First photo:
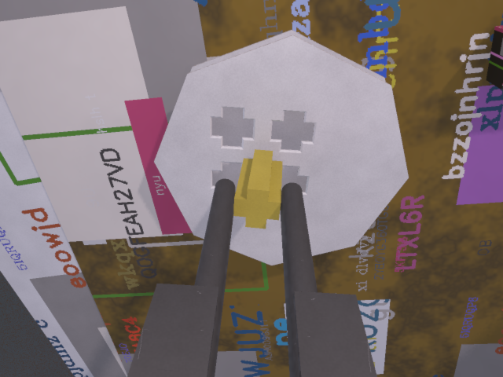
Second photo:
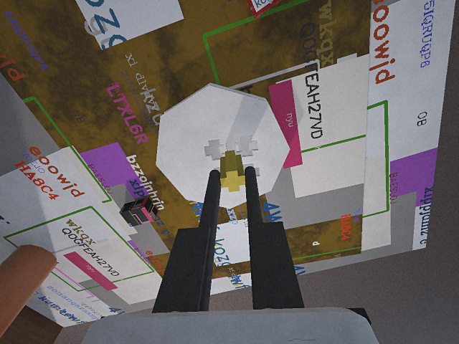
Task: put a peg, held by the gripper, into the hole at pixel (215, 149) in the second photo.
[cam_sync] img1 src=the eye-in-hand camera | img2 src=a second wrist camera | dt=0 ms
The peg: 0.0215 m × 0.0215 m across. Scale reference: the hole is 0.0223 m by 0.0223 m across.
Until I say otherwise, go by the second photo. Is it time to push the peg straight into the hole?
No. Tilt the peg's rear end 2° left, pivoting on its tip. Shift the peg 1.69 cm left and 0.85 cm toward the camera. Then push it straight in.
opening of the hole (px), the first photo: (287,184)
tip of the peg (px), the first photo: (262,167)
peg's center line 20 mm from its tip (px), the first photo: (260,185)
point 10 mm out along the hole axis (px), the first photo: (287,193)
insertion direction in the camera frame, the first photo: [0.05, -0.52, 0.85]
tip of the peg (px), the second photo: (231,159)
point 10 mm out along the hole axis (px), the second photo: (215,154)
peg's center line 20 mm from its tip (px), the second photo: (232,169)
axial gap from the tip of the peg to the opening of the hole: 0.37 cm
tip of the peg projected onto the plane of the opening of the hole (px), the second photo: (231,158)
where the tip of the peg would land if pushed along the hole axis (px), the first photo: (262,164)
